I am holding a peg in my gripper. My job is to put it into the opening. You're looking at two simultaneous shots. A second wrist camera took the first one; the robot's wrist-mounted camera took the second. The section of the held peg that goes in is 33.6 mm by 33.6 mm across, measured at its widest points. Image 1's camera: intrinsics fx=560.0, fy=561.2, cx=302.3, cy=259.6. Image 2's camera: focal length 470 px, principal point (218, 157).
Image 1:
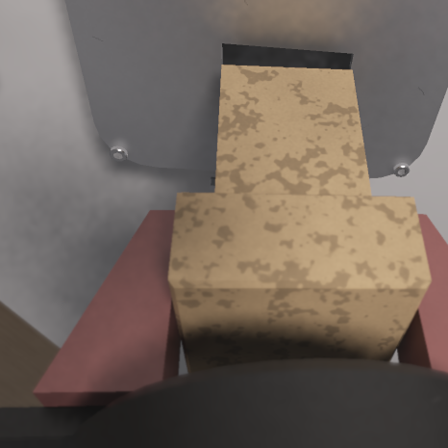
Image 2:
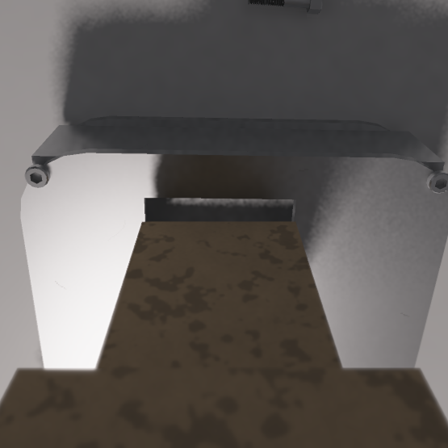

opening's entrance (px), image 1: (283, 103)
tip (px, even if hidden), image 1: (284, 115)
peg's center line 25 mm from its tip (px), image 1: (286, 181)
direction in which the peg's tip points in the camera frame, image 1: [-0.05, -0.83, 0.56]
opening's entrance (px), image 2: (218, 262)
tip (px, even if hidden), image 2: (218, 282)
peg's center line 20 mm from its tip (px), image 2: (218, 344)
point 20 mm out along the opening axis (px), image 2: (220, 319)
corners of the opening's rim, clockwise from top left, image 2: (144, 197), (296, 199), (284, 318), (148, 318)
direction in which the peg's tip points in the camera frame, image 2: [0.00, -0.35, 0.94]
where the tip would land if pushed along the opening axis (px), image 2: (218, 265)
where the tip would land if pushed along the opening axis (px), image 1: (283, 100)
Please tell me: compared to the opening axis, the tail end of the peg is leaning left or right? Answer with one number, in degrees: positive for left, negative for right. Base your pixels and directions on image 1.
-1
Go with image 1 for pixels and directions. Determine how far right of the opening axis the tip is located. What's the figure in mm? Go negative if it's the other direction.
0
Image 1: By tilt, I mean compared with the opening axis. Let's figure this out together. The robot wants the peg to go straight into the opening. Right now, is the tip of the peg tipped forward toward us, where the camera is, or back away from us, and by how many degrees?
Forward toward us, 3 degrees.
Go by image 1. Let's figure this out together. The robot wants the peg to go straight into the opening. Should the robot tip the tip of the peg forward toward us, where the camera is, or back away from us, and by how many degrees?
Back away from us, 3 degrees.
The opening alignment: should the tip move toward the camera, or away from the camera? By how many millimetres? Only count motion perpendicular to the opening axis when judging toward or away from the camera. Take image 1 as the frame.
1 mm away
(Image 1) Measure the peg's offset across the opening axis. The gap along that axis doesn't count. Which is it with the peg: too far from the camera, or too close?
Too close to the camera, 1 mm.
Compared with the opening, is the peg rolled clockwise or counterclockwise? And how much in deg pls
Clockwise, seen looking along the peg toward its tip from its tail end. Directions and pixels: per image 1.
1° counterclockwise
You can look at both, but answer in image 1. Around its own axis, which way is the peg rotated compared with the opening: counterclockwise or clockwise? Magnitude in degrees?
1° counterclockwise
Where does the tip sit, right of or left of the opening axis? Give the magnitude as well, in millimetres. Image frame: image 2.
0 mm
